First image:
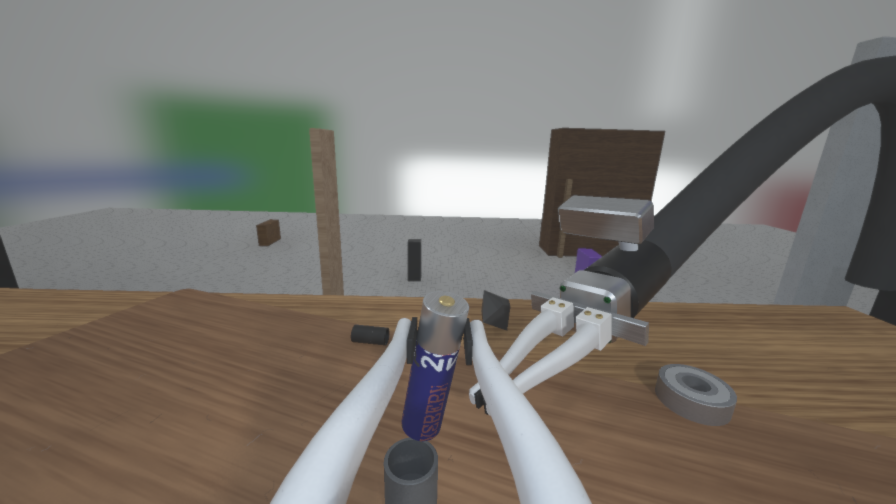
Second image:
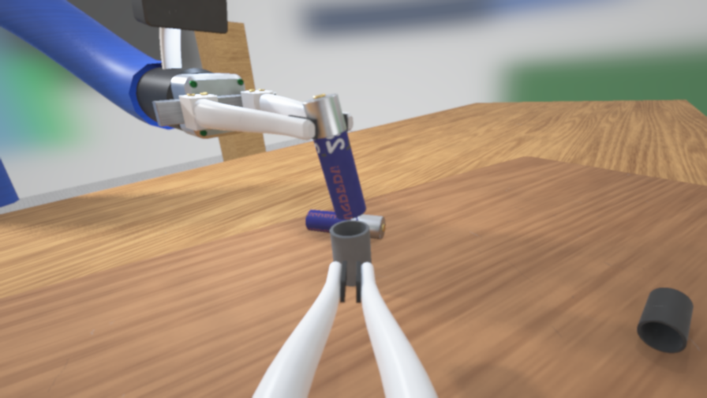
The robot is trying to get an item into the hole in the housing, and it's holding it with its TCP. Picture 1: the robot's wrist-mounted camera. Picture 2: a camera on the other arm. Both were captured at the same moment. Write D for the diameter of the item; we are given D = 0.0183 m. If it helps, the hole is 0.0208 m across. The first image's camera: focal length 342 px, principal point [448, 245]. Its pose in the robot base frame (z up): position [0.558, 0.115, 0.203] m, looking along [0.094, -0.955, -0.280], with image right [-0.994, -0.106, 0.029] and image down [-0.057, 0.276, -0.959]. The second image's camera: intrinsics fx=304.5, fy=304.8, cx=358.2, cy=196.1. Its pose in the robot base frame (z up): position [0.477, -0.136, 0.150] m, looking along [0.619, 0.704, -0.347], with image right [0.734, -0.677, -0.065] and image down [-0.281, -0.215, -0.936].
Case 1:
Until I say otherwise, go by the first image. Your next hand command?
Swing the item's top 8° left and 6° to the far side, pivoting on its tip. Shift the item 4 mm left and 6 mm to the near side. Then guide it straight in.
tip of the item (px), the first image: [421, 423]
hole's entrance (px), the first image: [411, 458]
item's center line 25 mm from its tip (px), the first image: [429, 381]
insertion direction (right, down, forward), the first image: [-0.03, 0.96, 0.28]
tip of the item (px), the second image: [351, 212]
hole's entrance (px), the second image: [349, 228]
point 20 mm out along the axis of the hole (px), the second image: [347, 197]
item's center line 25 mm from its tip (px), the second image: [340, 172]
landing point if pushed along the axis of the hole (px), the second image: [352, 233]
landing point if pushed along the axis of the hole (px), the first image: [420, 447]
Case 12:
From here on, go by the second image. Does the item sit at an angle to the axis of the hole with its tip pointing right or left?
right
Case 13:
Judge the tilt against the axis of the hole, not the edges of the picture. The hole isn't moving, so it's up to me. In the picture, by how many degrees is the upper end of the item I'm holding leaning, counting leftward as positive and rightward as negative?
10°
